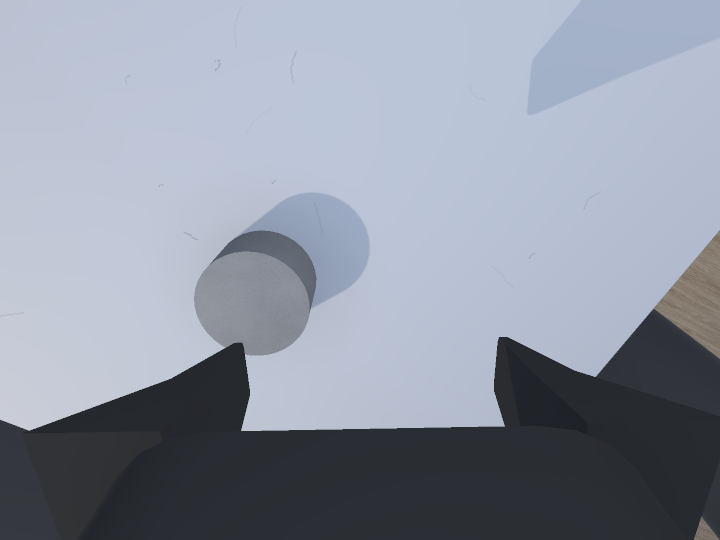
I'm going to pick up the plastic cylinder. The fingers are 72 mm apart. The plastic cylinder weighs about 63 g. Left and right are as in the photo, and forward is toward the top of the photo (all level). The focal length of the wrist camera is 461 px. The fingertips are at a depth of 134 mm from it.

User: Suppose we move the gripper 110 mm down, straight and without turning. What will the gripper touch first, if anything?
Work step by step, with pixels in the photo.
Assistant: Path of the gripper's tip: (370, 365) to (367, 245)
Height above the table: 108 mm to -2 mm
After 77 mm, a finger hits the plastic cylinder at (284, 262).
Answer: The plastic cylinder

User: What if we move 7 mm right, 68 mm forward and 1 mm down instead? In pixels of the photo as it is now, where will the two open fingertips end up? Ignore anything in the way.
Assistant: (250, 121) and (554, 112)

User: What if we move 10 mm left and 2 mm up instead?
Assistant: (211, 372) and (463, 367)

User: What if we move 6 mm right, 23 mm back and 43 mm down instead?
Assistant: (292, 357) and (474, 353)

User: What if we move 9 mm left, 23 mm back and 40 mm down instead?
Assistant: (252, 361) and (437, 357)

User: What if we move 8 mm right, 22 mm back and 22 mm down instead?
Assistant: (290, 385) and (495, 381)

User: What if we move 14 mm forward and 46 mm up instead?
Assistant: (182, 444) and (570, 437)

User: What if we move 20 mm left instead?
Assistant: (179, 368) and (427, 362)

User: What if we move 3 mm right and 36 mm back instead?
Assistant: (264, 463) and (491, 459)
